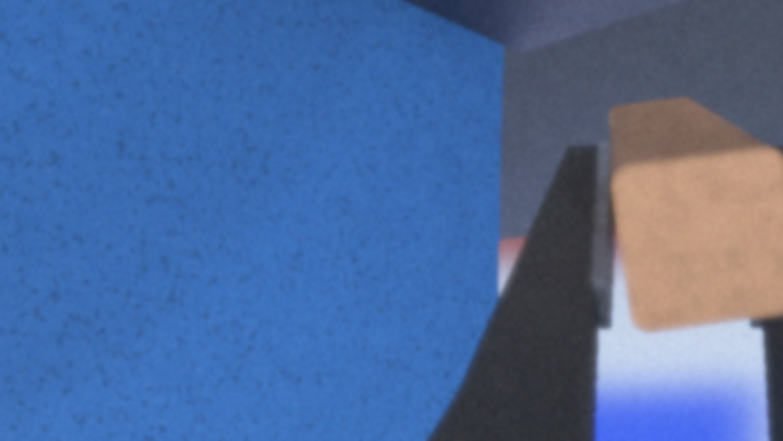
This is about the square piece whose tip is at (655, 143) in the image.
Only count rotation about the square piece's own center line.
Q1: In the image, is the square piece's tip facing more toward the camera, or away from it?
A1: away
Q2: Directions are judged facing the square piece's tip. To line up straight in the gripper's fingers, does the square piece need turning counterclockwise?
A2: yes
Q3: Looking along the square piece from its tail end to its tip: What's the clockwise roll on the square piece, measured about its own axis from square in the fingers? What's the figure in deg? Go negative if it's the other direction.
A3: -7
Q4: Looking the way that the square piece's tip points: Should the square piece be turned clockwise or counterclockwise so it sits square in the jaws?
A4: clockwise
